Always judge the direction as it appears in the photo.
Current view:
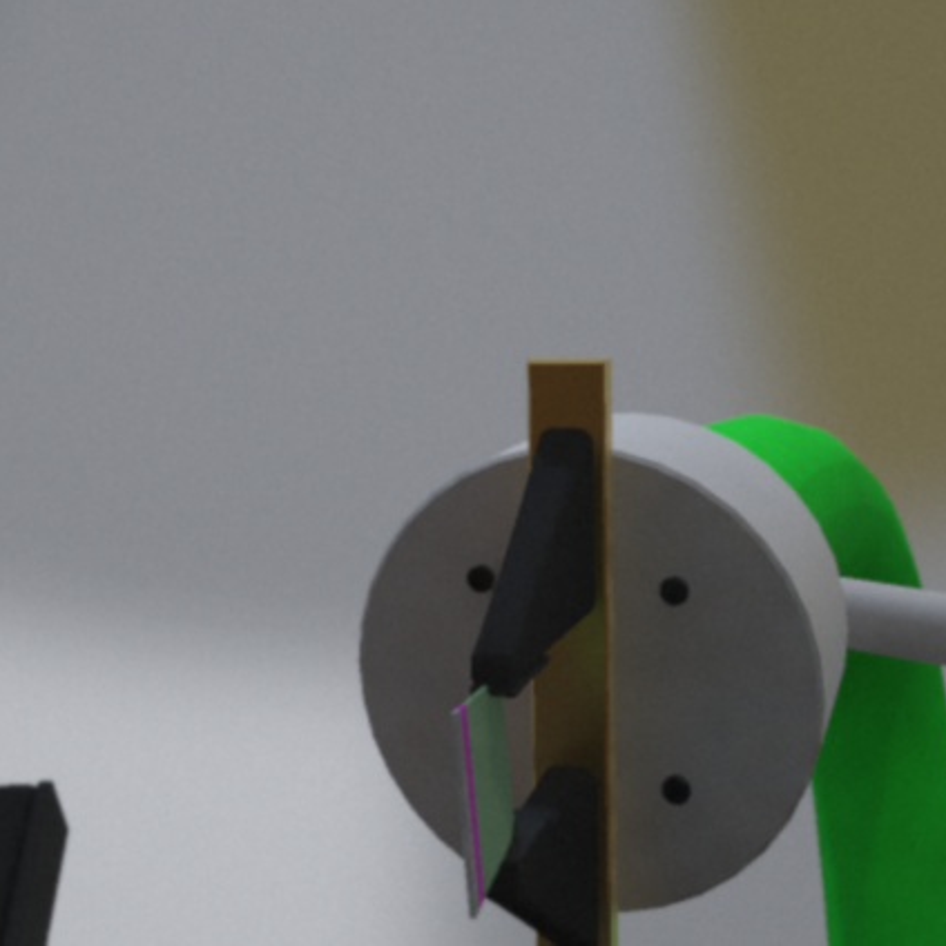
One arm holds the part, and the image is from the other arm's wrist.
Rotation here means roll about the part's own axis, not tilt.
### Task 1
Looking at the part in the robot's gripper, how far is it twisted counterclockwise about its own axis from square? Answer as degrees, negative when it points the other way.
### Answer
6
